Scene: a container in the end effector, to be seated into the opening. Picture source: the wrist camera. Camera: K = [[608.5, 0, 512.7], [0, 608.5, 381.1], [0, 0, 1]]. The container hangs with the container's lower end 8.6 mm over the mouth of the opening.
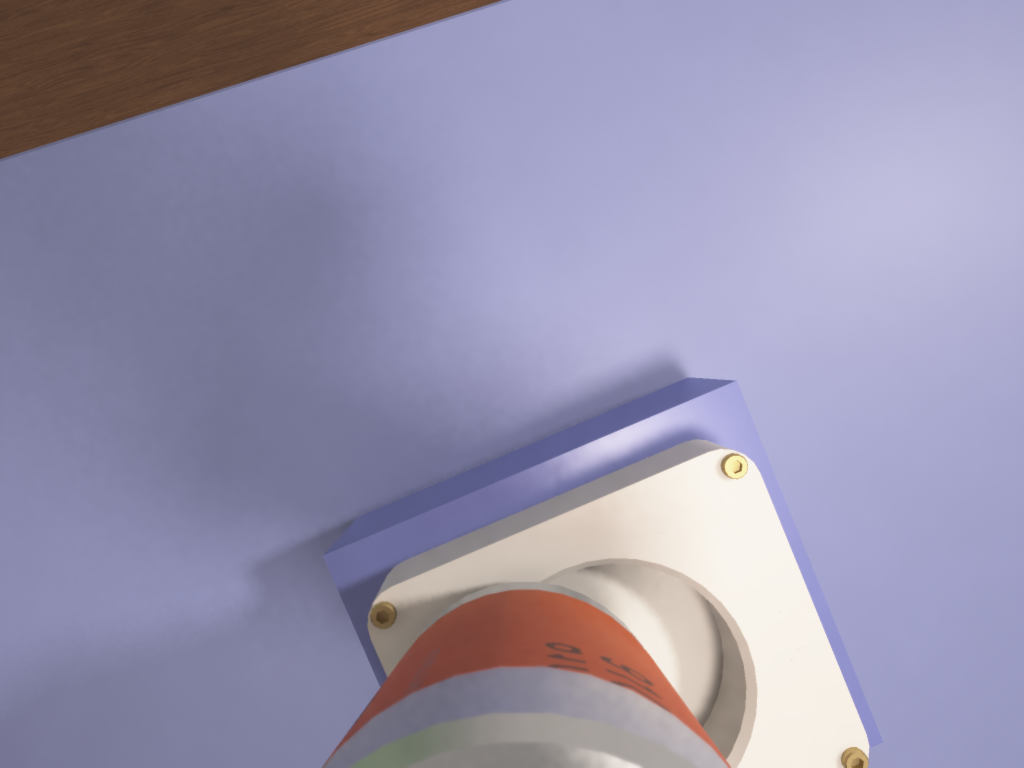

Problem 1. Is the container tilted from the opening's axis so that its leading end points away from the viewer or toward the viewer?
away
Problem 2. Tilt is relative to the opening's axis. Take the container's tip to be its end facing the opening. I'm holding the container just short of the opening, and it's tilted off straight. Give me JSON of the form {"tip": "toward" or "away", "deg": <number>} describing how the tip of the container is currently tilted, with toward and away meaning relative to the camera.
{"tip": "away", "deg": 12}
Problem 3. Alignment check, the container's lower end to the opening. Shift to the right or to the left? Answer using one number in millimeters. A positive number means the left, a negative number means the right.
-22.6
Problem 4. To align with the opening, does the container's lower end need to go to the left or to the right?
right
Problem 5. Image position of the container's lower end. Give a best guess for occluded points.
[527, 726]
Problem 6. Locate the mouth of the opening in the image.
[617, 698]
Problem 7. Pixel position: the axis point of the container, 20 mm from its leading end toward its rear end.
[527, 764]
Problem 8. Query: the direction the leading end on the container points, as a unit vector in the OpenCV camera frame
[0.02, 0.17, 0.99]
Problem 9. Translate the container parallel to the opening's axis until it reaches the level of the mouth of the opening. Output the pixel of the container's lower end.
[525, 705]
